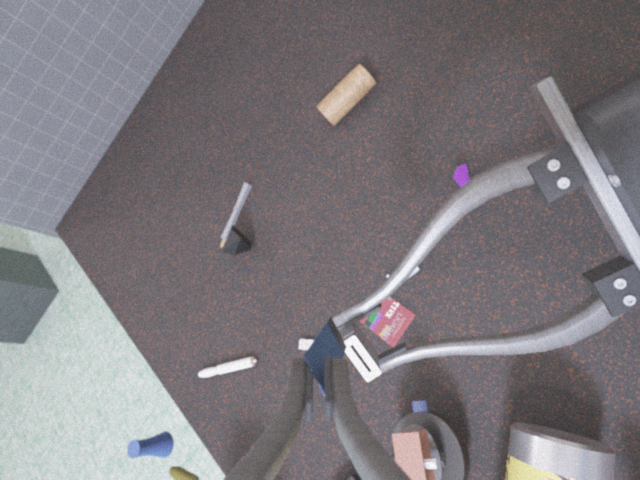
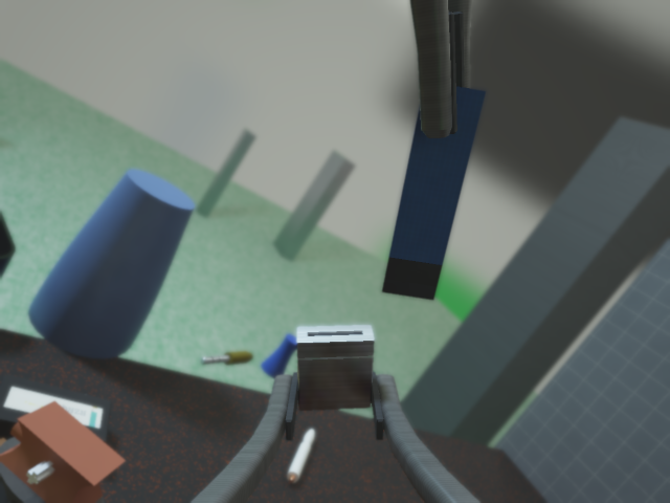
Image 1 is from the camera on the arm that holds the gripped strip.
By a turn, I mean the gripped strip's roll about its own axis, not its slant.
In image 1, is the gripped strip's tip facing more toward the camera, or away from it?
away

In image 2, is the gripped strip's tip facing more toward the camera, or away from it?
away

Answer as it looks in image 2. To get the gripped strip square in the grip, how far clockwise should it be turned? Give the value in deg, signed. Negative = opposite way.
29

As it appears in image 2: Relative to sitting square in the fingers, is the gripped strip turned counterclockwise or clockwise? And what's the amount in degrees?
counterclockwise, 29°
